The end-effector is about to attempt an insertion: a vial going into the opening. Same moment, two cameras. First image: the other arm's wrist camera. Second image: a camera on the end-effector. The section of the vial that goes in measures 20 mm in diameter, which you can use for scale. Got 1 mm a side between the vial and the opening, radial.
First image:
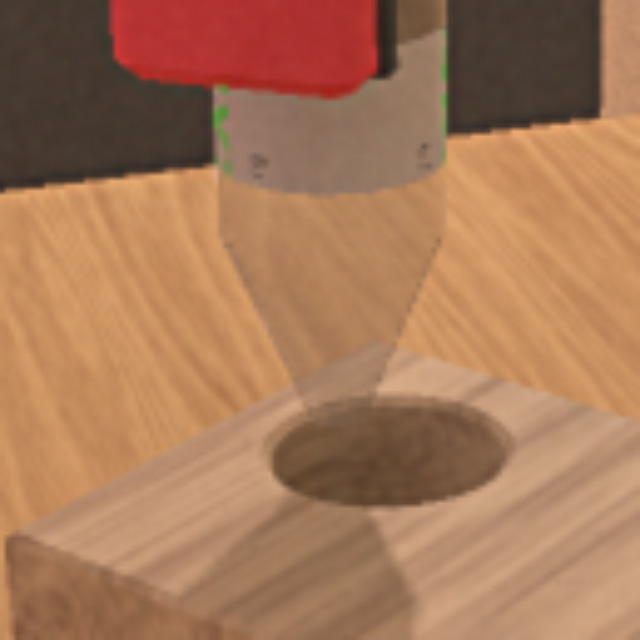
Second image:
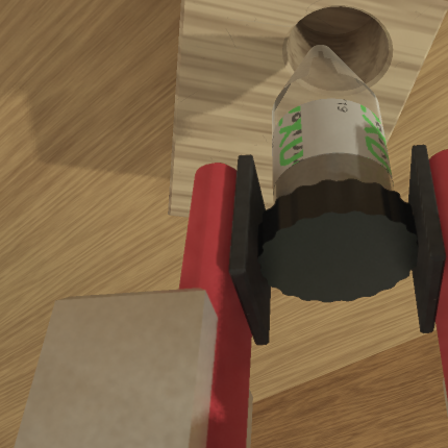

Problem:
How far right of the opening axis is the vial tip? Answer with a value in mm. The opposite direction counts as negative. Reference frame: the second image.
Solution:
-3.7

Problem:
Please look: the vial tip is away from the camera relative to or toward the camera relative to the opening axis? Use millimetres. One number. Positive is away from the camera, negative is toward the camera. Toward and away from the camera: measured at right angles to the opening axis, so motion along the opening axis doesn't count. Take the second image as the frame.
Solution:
-3.4

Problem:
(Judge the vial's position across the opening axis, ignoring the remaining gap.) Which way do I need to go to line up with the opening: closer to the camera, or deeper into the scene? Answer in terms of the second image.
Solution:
Deeper into the scene.

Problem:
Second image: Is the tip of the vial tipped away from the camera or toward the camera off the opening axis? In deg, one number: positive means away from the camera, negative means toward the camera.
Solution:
0
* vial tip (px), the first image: [336, 416]
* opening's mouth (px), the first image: [387, 448]
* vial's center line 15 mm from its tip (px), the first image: [333, 261]
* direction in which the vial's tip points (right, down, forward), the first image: [0.00, 0.91, 0.41]
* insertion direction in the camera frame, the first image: [0.01, 0.90, 0.44]
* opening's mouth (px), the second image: [338, 54]
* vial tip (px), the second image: [320, 54]
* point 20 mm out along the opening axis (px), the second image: [342, 119]
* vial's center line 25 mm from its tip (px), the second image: [329, 142]
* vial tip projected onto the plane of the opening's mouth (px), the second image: [320, 41]
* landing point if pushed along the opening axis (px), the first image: [338, 460]
